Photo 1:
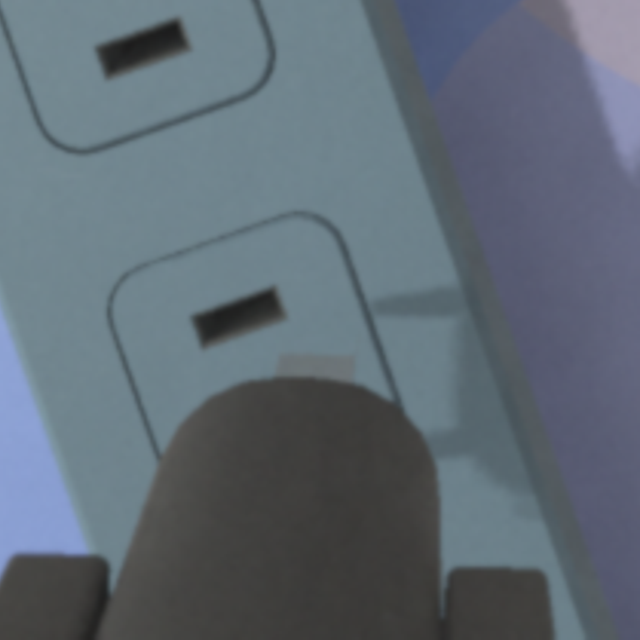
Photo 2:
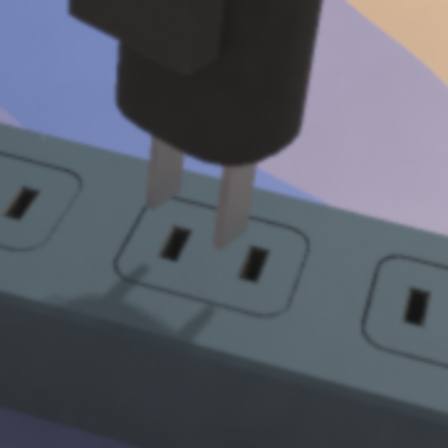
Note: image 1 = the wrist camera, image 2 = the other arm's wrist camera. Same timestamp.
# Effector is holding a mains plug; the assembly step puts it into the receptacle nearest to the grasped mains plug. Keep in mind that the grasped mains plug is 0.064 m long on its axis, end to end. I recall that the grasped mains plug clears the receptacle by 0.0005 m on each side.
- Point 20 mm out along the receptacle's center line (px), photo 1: (237, 489)
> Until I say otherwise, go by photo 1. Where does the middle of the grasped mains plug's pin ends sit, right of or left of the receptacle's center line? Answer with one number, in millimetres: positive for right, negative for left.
5
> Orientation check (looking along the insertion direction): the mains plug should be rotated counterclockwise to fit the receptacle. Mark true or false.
True
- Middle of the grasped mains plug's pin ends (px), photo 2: (195, 220)
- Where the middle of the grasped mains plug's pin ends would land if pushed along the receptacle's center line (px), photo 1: (320, 391)
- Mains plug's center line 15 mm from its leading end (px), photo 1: (299, 524)
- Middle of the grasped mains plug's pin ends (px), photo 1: (313, 437)
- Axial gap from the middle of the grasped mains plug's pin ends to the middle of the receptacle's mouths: 9 mm
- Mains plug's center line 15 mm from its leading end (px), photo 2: (205, 136)
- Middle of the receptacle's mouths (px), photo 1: (263, 384)
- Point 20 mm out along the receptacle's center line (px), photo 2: (227, 147)
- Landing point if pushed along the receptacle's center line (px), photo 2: (190, 268)
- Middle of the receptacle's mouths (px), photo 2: (214, 253)
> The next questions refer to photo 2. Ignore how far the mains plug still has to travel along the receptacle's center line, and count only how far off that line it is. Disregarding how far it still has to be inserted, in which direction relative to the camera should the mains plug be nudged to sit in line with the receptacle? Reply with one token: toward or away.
away
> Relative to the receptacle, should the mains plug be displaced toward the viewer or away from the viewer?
Away from the viewer
